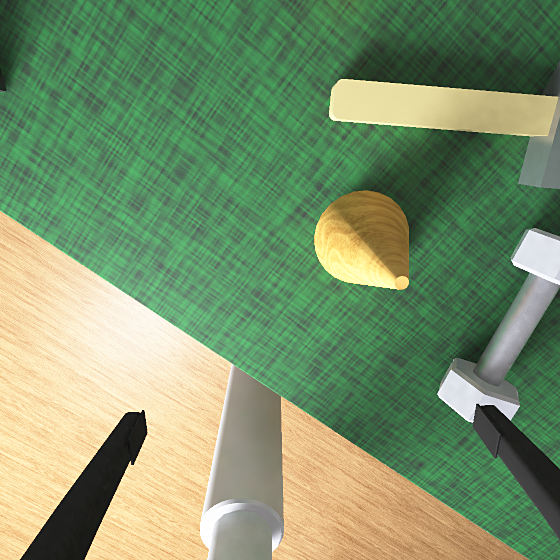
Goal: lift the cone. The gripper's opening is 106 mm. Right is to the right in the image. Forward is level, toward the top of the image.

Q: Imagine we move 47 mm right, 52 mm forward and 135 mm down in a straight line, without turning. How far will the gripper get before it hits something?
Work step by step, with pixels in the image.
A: Path of the gripper's tip: (310, 418) to (371, 199)
Height above the table: 230 mm to 94 mm
Nothing is in the way.
Answer: All the way
